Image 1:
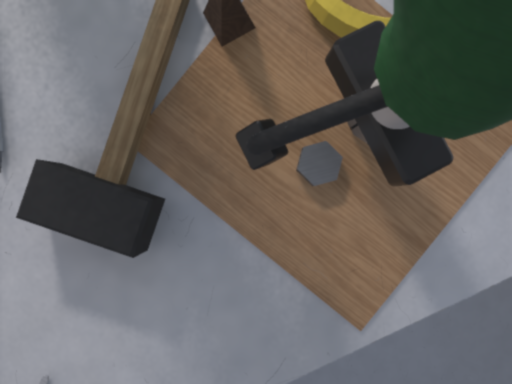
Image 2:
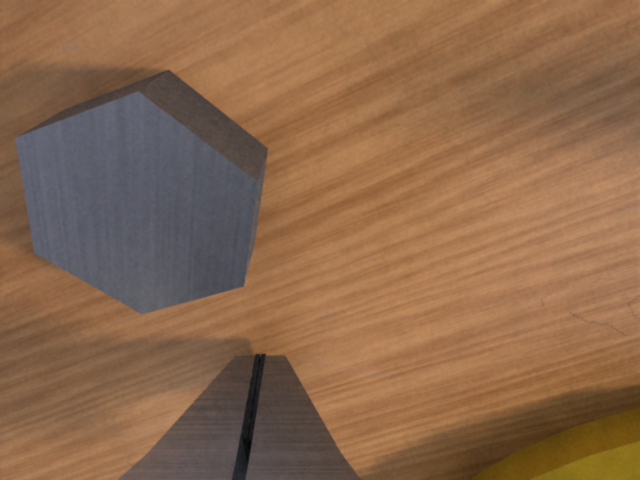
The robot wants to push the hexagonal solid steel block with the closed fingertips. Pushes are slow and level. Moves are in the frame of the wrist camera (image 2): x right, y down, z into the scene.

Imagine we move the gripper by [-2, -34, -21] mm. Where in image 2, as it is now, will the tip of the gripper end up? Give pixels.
[239, 232]

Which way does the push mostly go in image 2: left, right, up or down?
up

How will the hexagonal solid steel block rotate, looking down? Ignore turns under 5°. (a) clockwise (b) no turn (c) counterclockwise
c
